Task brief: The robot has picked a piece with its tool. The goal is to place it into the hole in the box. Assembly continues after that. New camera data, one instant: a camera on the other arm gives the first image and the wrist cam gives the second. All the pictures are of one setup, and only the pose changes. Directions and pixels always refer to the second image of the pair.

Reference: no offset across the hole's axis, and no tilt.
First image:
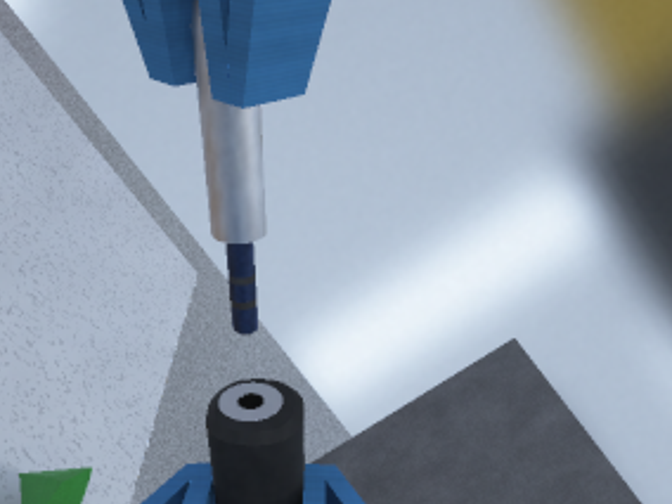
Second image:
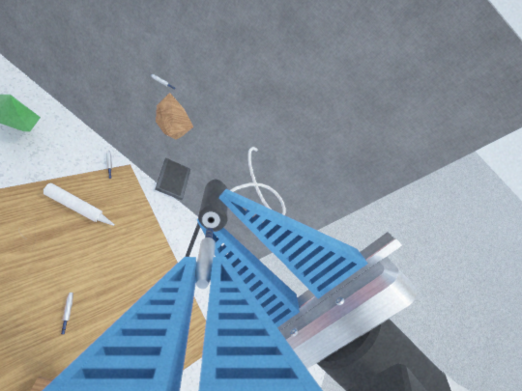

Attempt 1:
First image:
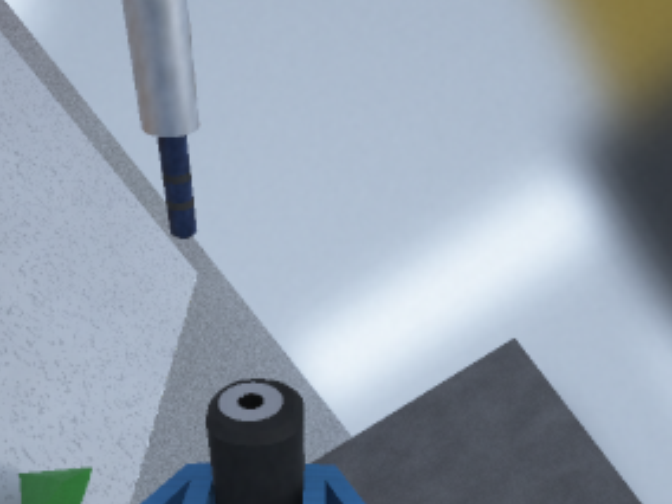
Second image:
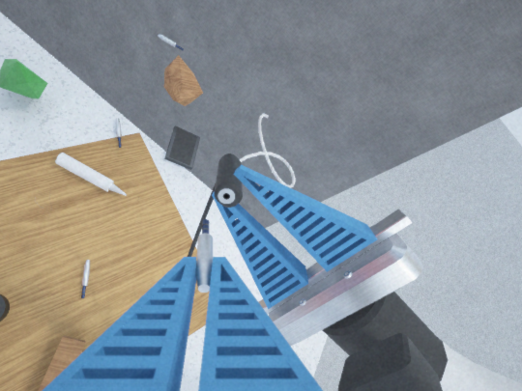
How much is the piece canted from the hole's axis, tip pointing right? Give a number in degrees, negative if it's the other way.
-4
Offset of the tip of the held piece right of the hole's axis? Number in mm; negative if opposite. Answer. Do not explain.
-9.0
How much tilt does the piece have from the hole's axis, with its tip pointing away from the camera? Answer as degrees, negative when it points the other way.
-2
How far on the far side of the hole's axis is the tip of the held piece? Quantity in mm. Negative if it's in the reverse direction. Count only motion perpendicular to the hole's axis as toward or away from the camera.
3.2
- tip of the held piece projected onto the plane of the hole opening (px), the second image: [209, 199]

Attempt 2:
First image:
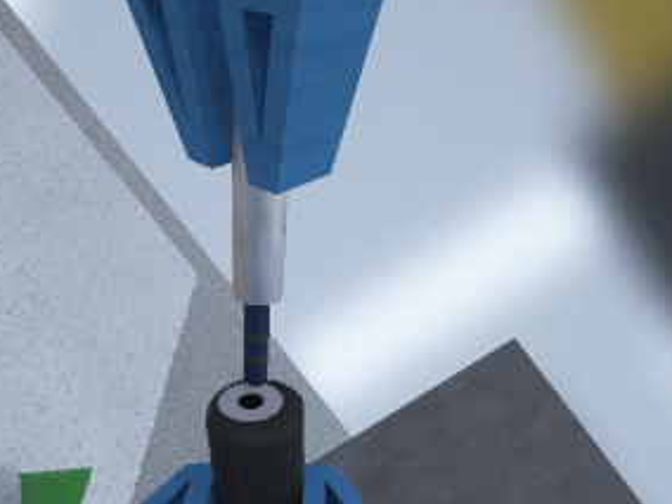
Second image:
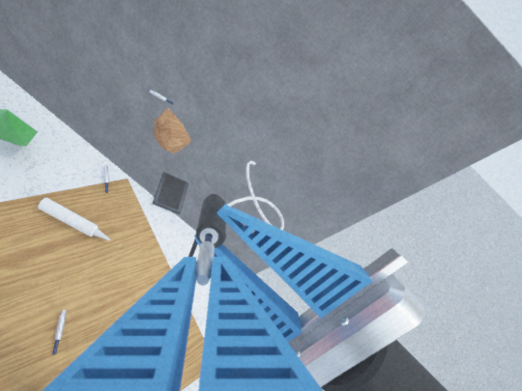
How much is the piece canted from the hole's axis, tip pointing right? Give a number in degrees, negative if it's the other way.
0
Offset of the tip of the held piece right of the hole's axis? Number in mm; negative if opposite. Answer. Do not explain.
-0.2
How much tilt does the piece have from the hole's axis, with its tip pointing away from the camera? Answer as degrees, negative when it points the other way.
5
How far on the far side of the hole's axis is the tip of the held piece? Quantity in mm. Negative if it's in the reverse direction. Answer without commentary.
-1.0
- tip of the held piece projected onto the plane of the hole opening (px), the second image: [208, 234]

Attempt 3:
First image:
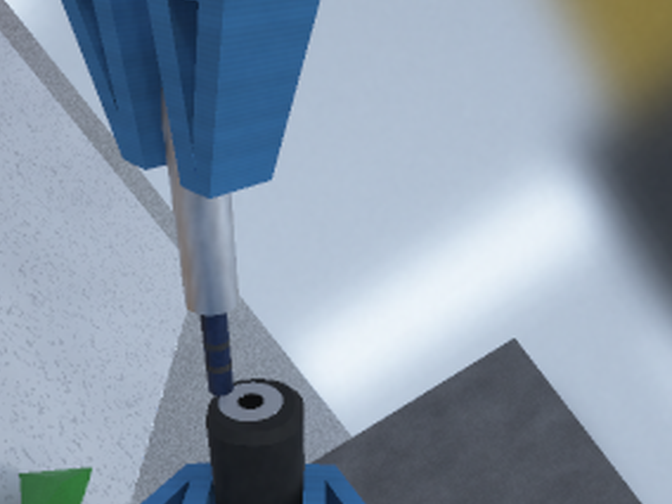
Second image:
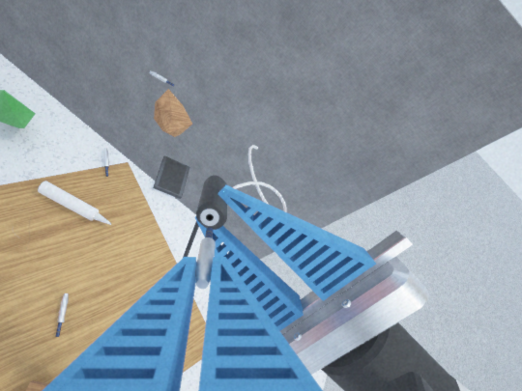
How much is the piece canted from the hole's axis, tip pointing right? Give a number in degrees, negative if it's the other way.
0
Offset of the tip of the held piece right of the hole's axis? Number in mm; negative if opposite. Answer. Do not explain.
0.9
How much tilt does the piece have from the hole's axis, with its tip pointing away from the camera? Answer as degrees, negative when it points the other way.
0
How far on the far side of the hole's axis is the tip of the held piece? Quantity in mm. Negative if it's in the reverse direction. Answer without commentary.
4.9
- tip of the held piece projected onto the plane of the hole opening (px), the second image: [210, 226]
